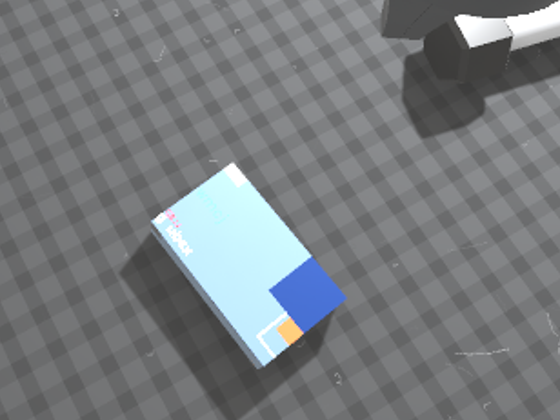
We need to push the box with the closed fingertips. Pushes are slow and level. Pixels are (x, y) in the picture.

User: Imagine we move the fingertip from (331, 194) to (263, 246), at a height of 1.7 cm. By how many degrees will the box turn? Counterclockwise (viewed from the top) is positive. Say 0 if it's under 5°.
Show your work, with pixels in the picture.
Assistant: In the picture, it goes mostly left.
The center of mass is at (244, 263).
The push's line passes through the center of mass.
Pushing left, through the center of mass, slides it with almost no turn.
Answer: 0
